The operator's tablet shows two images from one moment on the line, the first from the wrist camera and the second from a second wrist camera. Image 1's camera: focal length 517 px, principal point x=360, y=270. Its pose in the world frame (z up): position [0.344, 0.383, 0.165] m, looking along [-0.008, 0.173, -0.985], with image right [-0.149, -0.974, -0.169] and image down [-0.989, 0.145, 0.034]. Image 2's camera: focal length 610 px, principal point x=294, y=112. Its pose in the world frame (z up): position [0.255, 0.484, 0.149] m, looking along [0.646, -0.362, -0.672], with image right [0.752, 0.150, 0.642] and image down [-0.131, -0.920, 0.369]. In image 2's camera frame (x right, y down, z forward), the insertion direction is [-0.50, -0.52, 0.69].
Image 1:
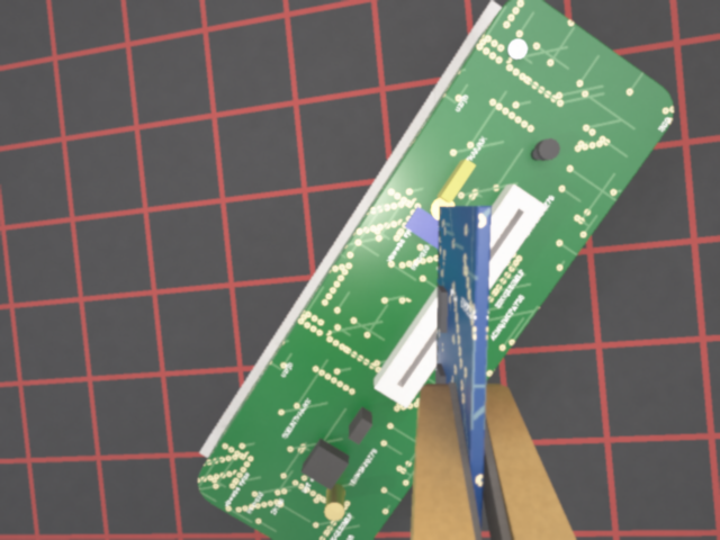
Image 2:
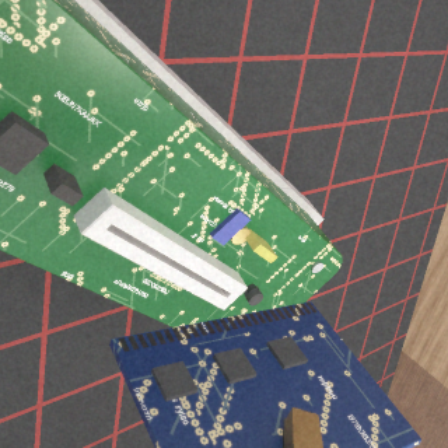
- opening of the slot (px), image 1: x=459, y=300
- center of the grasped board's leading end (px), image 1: x=440, y=341
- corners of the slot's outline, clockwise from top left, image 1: x=517, y=208, x=524, y=213, x=403, y=387, x=397, y=383
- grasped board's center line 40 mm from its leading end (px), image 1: x=475, y=428
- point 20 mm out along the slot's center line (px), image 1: x=477, y=319
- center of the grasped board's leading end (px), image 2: x=221, y=320
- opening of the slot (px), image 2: x=176, y=265
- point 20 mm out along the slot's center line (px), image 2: x=206, y=321
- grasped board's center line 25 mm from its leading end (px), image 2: x=278, y=409
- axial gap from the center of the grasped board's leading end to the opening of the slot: 27.5 mm
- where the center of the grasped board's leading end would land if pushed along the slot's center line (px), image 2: x=177, y=240
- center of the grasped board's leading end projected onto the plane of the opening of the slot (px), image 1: x=422, y=310

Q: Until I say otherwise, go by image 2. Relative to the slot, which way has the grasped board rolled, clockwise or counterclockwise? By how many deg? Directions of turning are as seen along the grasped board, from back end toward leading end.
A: counterclockwise, 33°

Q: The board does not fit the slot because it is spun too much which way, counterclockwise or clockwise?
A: counterclockwise

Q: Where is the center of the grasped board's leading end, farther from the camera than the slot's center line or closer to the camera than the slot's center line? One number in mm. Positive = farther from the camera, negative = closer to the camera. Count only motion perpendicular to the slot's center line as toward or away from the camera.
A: -8.7

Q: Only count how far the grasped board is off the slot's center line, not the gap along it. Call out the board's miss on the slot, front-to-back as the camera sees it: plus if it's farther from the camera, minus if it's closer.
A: -8.7 mm

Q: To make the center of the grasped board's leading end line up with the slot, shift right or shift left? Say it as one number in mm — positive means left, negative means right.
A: 3.4

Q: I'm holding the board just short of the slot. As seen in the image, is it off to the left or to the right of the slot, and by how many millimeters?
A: To the right, 3.4 mm

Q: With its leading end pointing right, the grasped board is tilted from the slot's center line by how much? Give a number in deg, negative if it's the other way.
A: -3

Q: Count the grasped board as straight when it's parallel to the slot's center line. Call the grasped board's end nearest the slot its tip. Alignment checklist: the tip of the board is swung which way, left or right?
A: left

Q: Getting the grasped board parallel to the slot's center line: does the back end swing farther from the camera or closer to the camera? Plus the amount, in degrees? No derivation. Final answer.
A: farther, 1°

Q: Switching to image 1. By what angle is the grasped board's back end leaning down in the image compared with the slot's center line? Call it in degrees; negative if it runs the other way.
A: -1

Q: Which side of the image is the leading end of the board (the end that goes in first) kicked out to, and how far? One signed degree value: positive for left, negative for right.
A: -3°

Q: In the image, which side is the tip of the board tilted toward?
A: Right

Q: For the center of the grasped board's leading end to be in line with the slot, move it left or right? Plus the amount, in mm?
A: right, 9.0 mm

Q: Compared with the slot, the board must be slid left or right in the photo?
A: Right
